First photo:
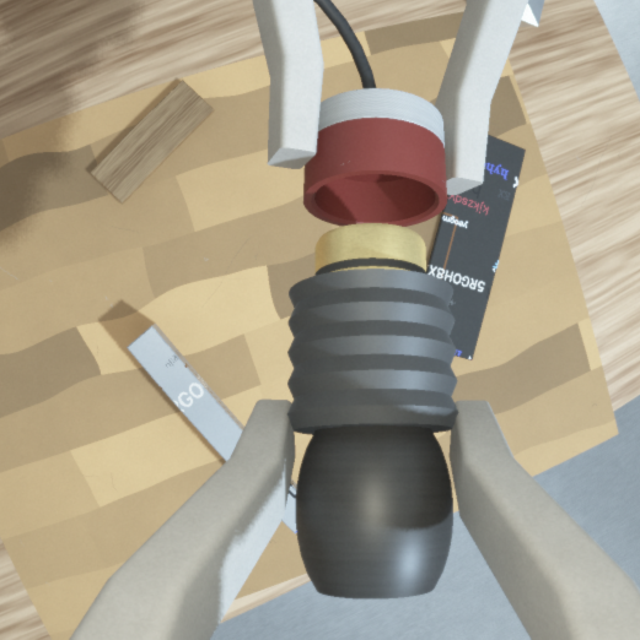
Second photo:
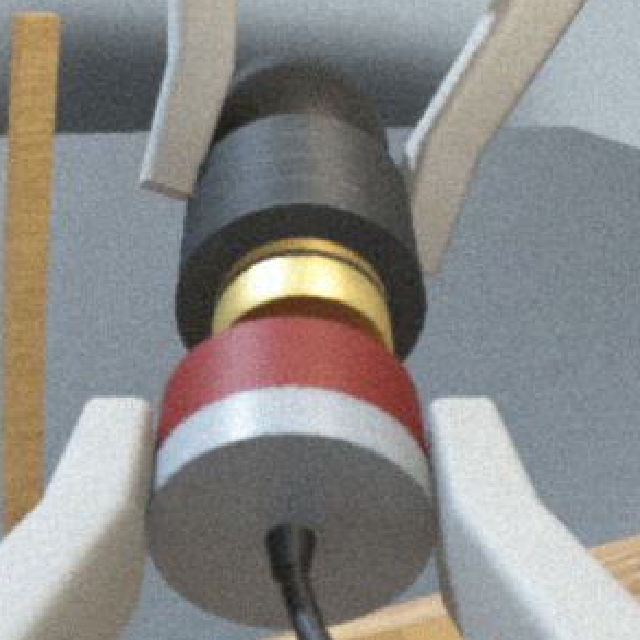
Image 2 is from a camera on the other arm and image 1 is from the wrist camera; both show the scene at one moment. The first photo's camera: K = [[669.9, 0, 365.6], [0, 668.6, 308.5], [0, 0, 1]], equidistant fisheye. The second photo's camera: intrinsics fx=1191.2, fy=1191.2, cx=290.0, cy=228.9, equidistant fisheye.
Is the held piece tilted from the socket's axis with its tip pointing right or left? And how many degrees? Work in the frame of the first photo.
1° left
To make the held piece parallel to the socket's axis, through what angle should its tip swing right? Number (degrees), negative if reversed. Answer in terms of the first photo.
1
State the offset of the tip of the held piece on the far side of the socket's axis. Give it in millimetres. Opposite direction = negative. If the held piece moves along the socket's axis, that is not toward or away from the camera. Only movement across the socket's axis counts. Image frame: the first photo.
-1.6
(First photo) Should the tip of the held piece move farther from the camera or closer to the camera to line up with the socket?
Farther
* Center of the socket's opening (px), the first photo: (375, 202)
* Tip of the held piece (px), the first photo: (370, 243)
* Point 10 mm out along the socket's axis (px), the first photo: (375, 237)
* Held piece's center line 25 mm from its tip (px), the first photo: (371, 337)
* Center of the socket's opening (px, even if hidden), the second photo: (290, 421)
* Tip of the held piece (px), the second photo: (302, 364)
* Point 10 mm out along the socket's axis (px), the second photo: (290, 379)
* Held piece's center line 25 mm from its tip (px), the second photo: (299, 273)
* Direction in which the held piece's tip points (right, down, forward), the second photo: [0.01, 0.53, -0.84]
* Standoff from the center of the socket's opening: 12.2 mm
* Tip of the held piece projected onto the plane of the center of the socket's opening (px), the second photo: (303, 416)
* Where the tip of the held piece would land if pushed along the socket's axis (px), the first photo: (370, 200)
